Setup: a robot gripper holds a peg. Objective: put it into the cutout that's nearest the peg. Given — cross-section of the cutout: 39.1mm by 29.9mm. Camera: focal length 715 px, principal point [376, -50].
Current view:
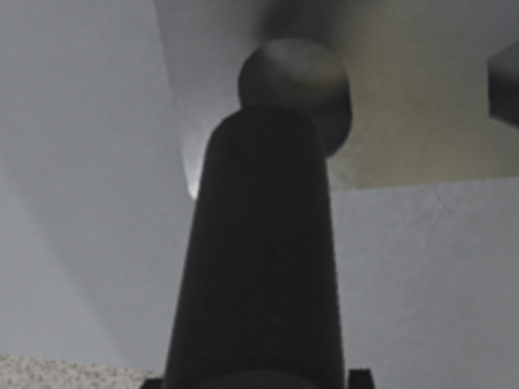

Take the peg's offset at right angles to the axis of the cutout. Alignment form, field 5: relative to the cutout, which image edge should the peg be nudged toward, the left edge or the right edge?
Right edge
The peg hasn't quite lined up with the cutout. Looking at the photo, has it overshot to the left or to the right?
It has overshot to the left.
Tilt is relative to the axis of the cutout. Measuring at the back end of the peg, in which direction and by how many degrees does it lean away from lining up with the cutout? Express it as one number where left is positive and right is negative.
-5°
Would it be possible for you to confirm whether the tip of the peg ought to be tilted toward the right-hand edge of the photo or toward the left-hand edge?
It ought to be tilted toward the right-hand edge.
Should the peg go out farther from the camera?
No
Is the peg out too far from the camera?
Yes
